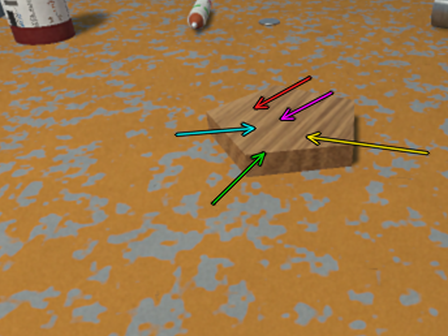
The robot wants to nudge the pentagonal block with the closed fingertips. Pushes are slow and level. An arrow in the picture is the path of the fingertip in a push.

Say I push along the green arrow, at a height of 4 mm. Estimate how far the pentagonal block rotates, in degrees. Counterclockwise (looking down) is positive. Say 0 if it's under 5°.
0
